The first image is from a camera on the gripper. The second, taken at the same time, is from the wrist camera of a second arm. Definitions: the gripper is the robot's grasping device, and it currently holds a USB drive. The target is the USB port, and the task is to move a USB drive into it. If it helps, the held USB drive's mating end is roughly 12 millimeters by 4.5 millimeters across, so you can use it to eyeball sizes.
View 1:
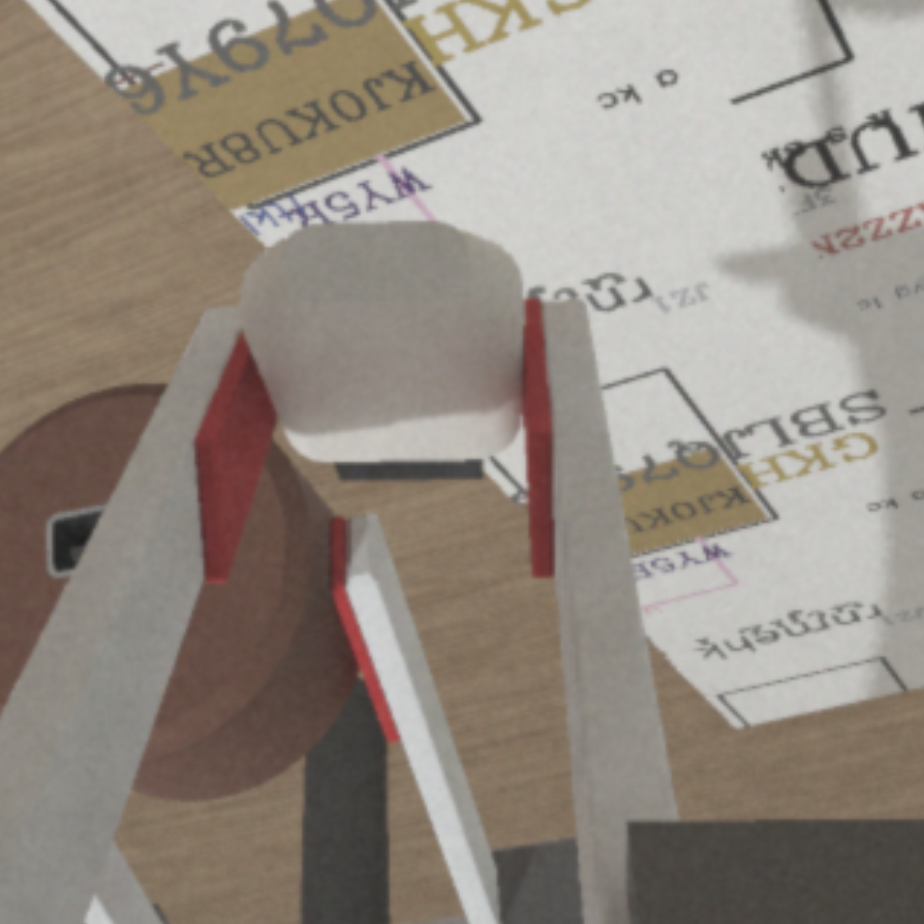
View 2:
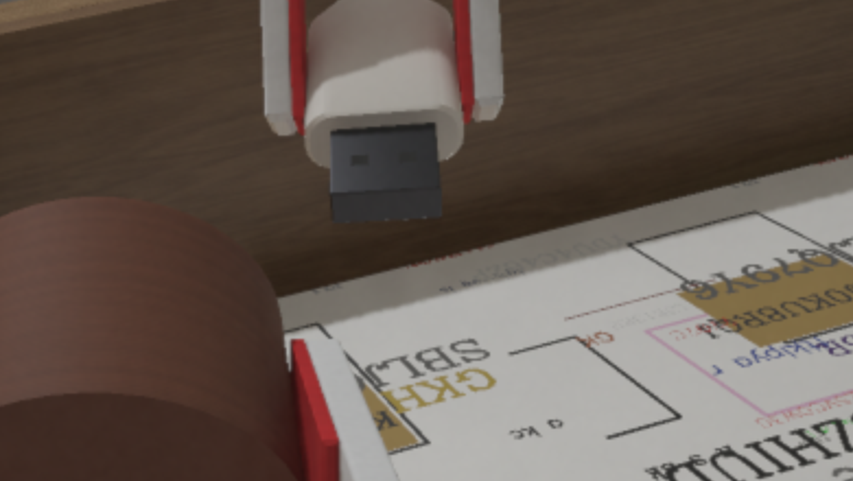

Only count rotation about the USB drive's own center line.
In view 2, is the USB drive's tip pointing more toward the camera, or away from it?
toward
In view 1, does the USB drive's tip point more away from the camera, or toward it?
away
